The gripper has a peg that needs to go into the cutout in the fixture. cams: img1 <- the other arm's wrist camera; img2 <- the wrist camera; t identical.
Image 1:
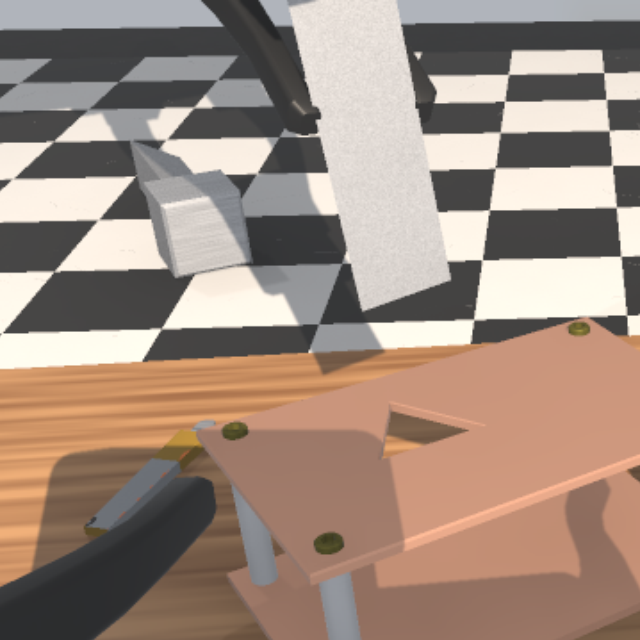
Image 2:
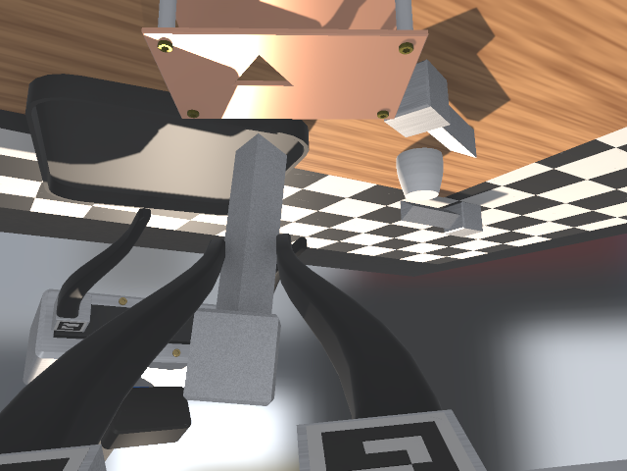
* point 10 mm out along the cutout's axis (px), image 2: (261,103)
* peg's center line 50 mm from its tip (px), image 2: (242,305)

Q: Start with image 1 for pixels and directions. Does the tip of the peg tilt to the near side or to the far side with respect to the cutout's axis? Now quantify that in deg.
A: far side, 1°

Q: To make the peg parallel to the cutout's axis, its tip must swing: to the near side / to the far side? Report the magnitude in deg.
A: near side, 1°
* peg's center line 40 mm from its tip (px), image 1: (343,53)

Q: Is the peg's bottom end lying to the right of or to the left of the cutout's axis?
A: left

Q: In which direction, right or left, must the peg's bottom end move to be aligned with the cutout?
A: right

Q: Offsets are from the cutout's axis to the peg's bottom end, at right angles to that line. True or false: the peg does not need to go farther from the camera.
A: True

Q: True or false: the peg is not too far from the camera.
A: False
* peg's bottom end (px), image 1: (395,286)
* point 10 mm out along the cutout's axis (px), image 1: (412,379)
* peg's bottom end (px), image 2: (260,146)
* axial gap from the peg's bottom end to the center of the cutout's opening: 27 mm
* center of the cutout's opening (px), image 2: (261,76)

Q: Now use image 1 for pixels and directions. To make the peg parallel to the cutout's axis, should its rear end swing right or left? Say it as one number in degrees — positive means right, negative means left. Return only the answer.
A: 5
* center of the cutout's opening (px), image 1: (418,428)
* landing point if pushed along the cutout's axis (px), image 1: (411,421)
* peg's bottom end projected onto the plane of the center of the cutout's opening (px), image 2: (261,71)

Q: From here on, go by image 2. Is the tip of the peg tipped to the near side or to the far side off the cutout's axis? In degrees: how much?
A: far side, 1°
